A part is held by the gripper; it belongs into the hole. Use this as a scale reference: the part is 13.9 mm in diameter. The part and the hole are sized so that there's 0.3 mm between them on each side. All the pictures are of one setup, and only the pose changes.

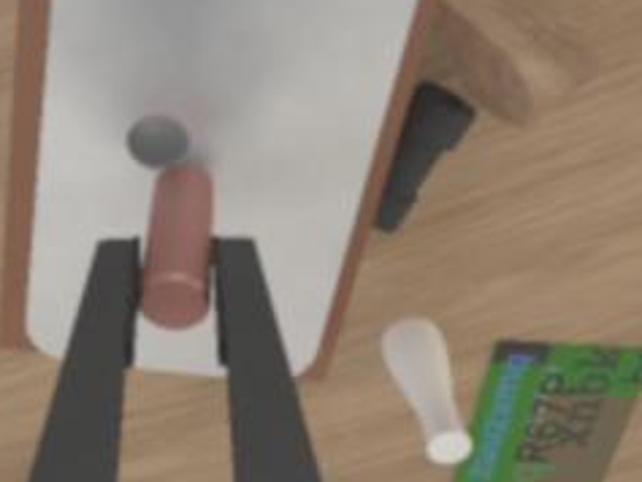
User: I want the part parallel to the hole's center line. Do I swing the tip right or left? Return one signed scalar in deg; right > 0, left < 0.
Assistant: -3

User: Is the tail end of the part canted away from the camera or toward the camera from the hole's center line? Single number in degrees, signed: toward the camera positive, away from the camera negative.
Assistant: -1

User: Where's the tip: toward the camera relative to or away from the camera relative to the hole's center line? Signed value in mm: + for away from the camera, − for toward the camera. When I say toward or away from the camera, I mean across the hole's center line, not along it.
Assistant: 9.9

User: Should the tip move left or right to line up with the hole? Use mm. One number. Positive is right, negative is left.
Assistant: -6.2

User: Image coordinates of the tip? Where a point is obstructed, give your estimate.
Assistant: [184, 186]

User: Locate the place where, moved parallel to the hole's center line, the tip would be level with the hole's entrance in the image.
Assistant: [184, 180]

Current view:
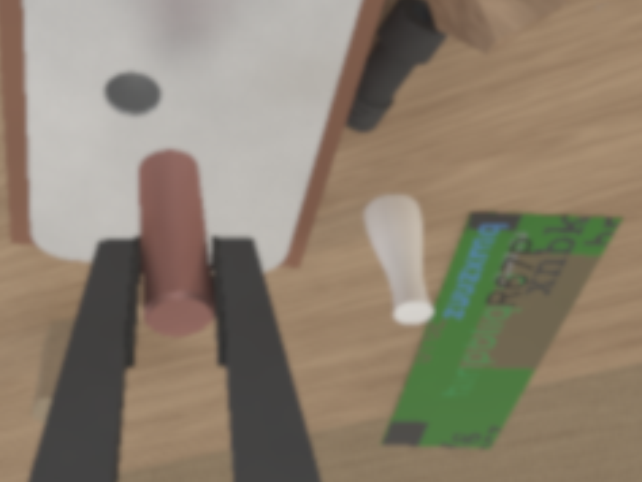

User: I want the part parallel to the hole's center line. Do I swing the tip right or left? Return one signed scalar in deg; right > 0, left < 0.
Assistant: 6

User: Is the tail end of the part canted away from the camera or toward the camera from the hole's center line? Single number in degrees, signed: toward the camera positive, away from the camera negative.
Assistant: 2

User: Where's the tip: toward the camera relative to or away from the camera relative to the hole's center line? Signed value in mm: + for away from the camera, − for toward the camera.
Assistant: 0.4

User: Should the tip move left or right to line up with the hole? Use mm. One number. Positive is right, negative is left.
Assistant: -9.8

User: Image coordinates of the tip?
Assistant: [168, 168]

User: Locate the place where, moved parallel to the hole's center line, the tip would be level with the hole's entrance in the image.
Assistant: [172, 99]

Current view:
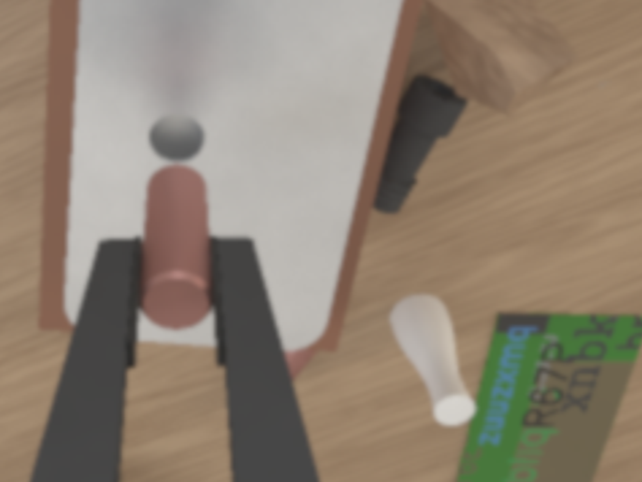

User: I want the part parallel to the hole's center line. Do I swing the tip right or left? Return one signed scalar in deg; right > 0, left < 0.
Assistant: 0

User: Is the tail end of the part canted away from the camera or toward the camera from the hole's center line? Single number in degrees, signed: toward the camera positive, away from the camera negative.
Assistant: 0

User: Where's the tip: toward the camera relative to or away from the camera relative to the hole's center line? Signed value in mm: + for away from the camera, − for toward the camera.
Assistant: 0.0

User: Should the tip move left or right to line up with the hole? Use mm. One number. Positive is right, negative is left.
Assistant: 0.0

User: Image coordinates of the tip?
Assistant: [176, 188]

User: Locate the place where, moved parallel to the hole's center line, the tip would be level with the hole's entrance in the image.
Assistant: [177, 138]
